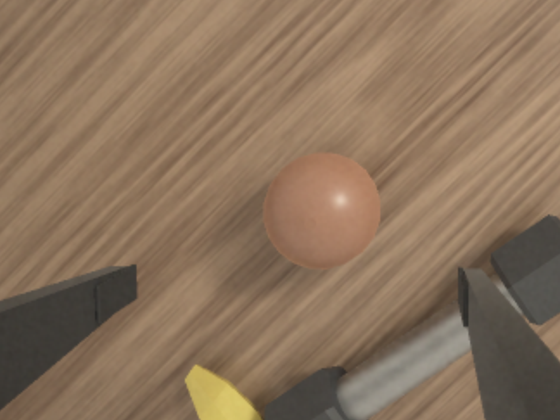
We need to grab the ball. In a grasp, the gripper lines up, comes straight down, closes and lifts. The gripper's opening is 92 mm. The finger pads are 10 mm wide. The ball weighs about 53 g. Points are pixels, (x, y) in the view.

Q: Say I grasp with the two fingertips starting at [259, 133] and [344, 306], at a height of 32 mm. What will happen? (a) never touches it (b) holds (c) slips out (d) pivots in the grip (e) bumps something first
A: b
